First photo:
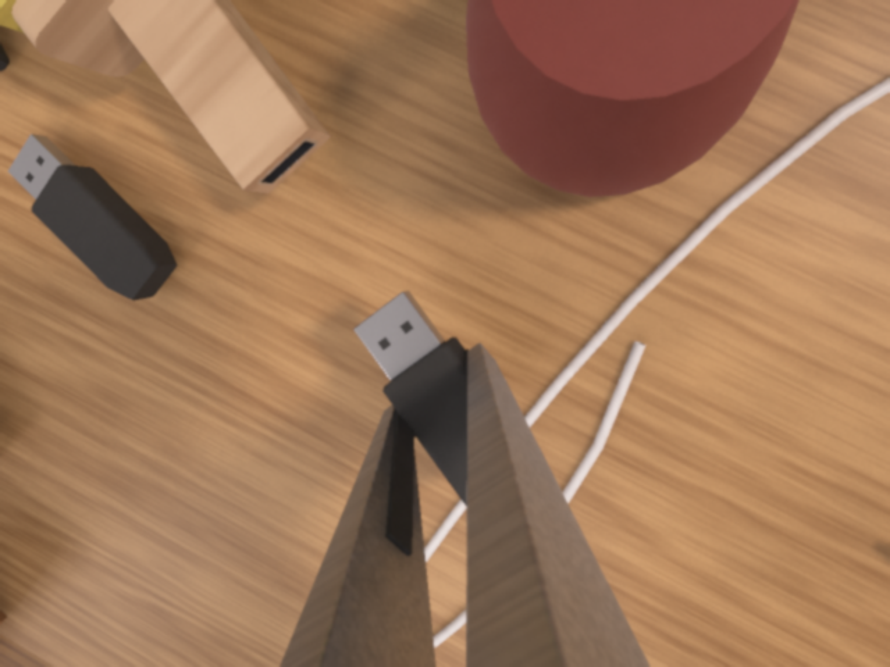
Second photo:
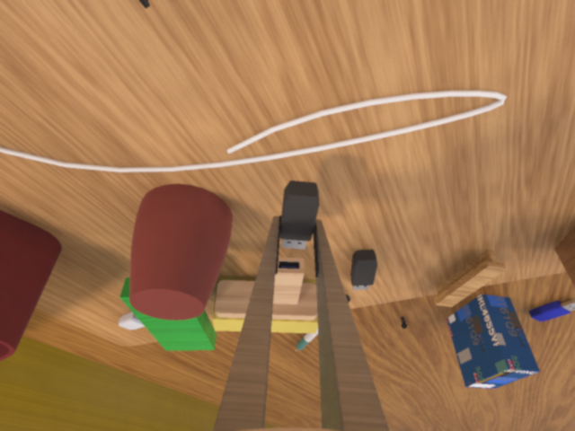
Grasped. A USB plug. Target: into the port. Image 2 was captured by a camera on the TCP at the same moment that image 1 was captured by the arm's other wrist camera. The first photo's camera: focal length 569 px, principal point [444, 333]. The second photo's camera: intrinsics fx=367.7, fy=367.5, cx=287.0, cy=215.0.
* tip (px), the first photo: [380, 309]
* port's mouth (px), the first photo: [287, 162]
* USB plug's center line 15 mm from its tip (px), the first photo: [427, 374]
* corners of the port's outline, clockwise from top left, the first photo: [259, 182], [304, 140], [315, 143], [272, 183]
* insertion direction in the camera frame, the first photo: [-0.60, -0.80, -0.04]
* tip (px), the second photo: [293, 244]
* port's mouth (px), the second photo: [289, 265]
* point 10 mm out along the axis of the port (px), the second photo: [290, 256]
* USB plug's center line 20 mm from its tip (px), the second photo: [297, 222]
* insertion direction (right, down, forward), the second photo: [-0.07, 0.62, 0.78]
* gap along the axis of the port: 35 mm
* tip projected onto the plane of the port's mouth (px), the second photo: [288, 277]
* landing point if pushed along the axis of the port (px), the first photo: [267, 157]
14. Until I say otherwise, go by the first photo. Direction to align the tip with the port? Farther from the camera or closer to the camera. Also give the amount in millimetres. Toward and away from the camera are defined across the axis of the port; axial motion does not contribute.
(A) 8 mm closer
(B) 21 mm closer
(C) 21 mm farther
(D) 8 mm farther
D
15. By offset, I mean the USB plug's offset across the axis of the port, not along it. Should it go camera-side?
No.
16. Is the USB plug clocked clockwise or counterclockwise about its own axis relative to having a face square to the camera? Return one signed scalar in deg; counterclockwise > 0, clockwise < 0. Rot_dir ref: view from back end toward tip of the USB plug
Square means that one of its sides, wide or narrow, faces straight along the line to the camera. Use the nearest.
17
